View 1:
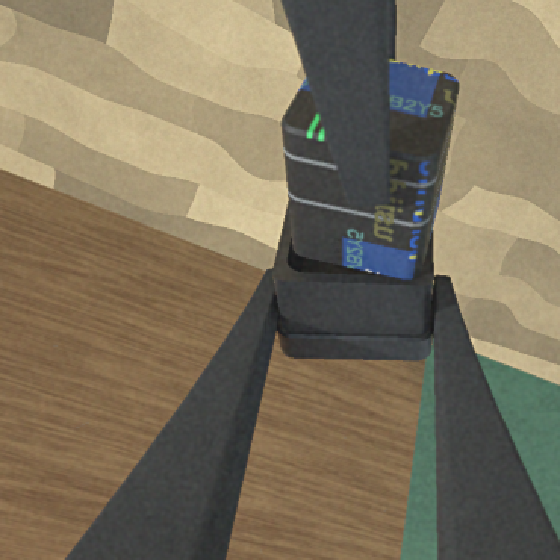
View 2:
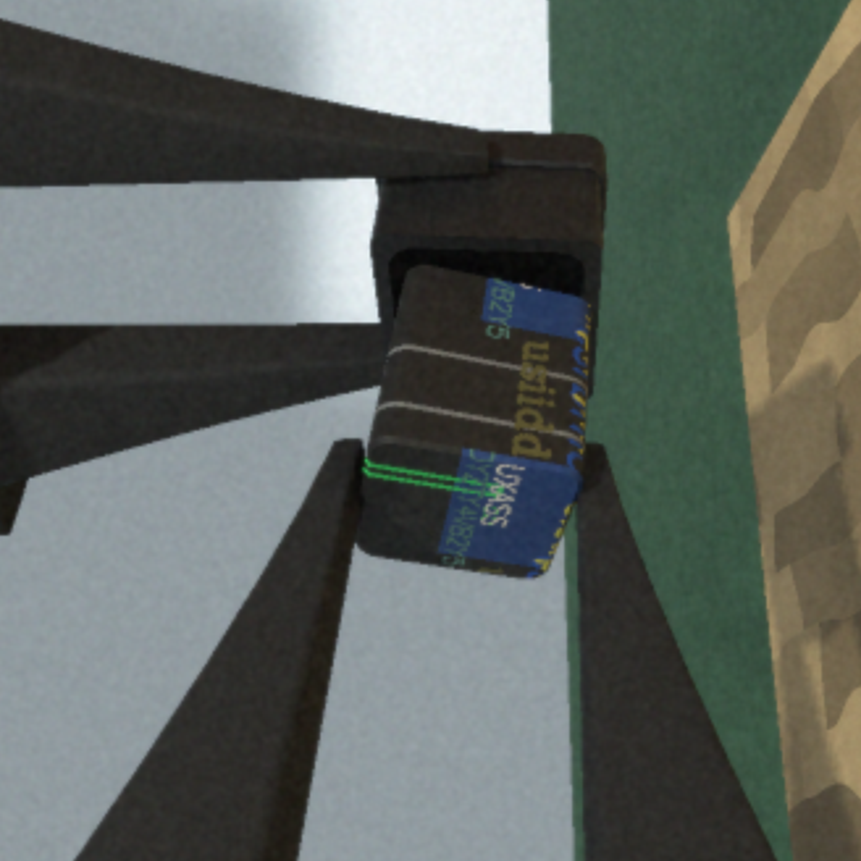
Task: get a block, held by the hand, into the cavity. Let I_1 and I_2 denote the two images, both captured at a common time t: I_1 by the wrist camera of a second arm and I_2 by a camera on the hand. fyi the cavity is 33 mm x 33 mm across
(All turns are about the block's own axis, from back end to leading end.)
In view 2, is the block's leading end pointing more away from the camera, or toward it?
away
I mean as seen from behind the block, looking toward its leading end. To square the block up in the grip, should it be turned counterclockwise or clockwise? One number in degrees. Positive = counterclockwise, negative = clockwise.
11
